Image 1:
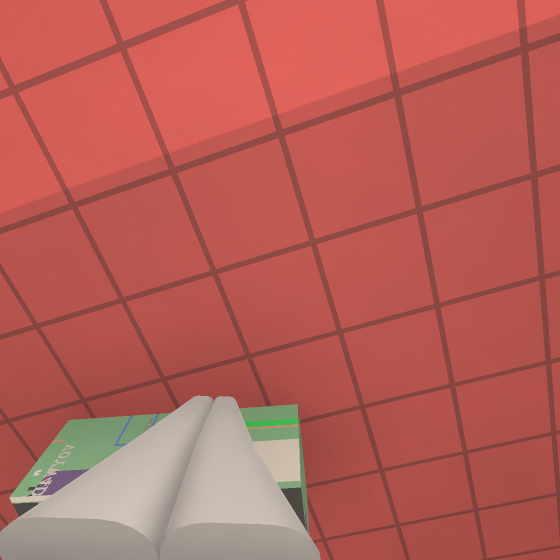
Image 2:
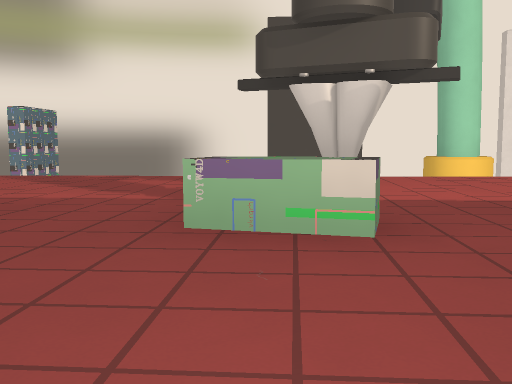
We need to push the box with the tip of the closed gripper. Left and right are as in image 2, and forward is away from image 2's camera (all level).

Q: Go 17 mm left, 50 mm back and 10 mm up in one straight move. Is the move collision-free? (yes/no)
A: no
